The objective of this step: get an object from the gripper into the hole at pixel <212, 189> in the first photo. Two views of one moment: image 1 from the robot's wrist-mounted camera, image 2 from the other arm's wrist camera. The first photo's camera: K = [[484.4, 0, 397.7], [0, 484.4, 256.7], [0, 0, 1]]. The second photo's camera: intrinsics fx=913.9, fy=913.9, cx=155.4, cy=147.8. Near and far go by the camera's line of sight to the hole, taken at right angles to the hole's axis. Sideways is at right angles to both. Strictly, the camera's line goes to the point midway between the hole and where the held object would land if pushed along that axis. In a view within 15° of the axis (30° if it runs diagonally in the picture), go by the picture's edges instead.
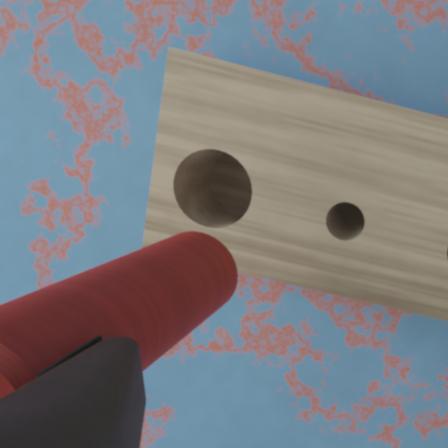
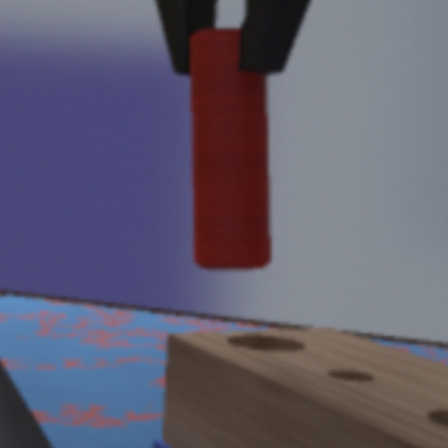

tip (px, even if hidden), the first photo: (200, 270)
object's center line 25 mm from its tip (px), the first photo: (151, 299)
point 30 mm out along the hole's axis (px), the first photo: (171, 198)
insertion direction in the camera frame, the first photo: [0.00, -0.22, 0.97]
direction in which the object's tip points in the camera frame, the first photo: [0.07, -0.25, 0.96]
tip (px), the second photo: (232, 267)
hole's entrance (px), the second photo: (266, 343)
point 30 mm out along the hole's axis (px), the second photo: (270, 252)
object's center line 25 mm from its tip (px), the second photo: (231, 187)
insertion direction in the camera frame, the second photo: [-0.05, 1.00, -0.01]
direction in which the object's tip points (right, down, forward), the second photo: [0.02, 1.00, -0.05]
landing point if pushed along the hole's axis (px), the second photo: (228, 351)
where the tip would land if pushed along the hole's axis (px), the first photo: (230, 251)
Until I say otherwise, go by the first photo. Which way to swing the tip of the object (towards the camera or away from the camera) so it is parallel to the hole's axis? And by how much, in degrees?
4.6° away
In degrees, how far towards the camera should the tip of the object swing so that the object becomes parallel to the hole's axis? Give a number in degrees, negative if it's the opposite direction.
-4.6
